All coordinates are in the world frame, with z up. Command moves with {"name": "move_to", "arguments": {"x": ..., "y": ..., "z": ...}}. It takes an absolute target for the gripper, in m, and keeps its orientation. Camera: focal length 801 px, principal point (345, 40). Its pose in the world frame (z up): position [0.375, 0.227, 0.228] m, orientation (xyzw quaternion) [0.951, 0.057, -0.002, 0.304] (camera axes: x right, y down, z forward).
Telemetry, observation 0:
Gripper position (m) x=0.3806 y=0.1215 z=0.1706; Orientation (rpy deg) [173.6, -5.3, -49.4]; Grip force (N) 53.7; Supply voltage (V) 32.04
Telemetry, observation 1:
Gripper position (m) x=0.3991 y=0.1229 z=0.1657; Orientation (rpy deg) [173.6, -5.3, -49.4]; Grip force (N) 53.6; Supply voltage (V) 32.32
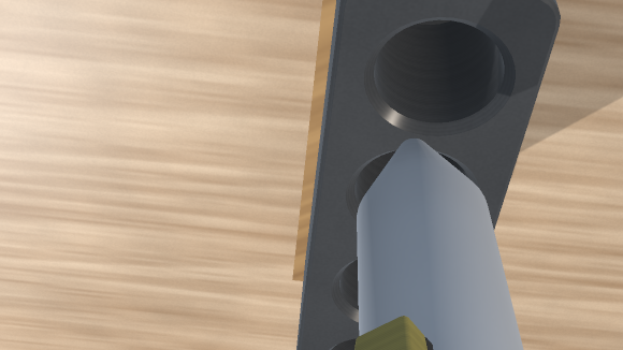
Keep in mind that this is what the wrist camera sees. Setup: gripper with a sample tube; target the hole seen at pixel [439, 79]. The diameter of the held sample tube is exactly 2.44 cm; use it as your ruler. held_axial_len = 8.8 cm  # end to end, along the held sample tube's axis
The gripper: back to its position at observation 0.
{"name": "move_to", "arguments": {"x": 0.3806, "y": 0.1215, "z": 0.1706}}

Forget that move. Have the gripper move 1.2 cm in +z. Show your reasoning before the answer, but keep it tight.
Now at x=0.3991 y=0.1229 z=0.1657
Move by x=0.0000 y=0.0000 z=0.0120
x: 0.3991 + 0.0000 = 0.3991
y: 0.1229 + 0.0000 = 0.1229
z: 0.1657 + 0.0120 = 0.1777
Answer: {"name": "move_to", "arguments": {"x": 0.3991, "y": 0.1229, "z": 0.1777}}
